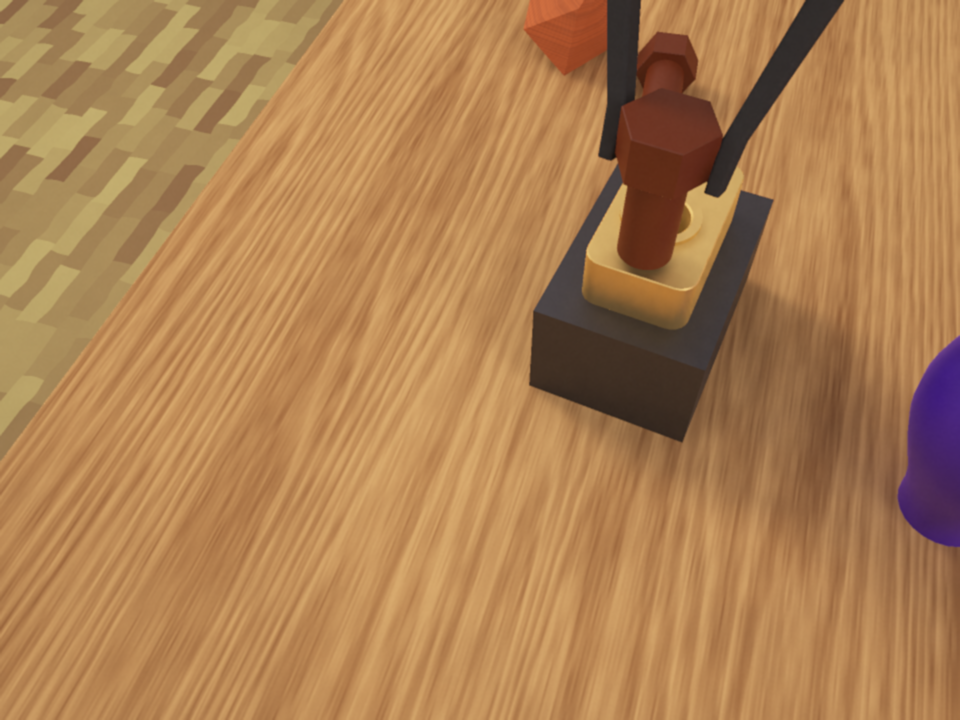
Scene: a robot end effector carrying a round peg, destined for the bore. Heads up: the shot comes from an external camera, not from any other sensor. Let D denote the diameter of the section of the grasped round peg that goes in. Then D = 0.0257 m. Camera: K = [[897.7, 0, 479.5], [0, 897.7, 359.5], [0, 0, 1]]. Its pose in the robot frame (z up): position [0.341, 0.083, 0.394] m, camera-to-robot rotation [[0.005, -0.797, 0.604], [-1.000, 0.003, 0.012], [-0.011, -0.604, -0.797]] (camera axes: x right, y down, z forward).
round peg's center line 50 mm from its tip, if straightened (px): (660, 167)
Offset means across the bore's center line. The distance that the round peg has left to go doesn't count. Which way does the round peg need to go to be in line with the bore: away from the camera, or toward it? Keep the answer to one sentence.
It needs to go away from the camera.
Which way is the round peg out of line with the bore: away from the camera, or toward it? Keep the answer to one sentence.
It is out of line toward the camera.
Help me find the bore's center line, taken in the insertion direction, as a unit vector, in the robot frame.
[0.00, 0.00, -1.00]
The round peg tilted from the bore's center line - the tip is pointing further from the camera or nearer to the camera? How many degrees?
0 deg
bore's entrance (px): (661, 213)
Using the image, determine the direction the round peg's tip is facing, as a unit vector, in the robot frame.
[0.01, 0.01, -1.00]
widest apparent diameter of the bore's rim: 60 px
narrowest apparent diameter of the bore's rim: 41 px
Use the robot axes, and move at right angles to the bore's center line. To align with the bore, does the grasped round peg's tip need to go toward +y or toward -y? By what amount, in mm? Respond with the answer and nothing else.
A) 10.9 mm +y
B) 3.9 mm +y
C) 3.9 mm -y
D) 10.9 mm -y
D
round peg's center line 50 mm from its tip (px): (661, 167)
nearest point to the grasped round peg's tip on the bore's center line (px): (661, 213)
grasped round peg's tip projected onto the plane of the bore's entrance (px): (644, 251)
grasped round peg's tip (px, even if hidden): (644, 251)
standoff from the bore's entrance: 0.3 mm
